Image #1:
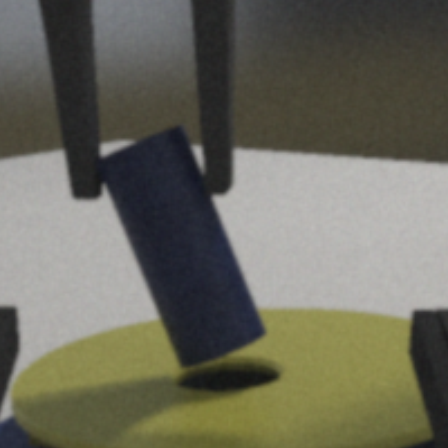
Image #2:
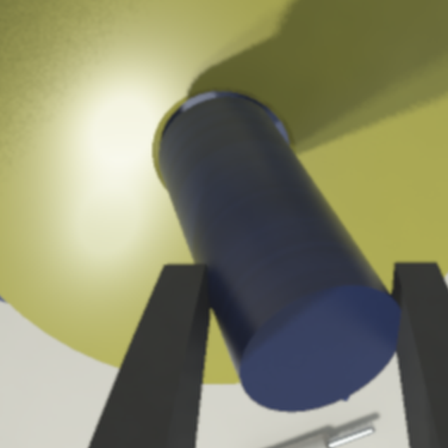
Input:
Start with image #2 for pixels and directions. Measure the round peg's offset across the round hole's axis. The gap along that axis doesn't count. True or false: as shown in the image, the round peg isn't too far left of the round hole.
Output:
False
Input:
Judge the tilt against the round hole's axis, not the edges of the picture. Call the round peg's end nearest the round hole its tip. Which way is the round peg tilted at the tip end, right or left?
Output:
Left
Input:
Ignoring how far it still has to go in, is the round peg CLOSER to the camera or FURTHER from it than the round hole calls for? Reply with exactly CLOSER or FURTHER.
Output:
CLOSER
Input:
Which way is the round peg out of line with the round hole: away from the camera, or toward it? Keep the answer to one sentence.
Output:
It is out of line toward the camera.
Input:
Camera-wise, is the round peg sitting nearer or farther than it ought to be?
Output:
nearer
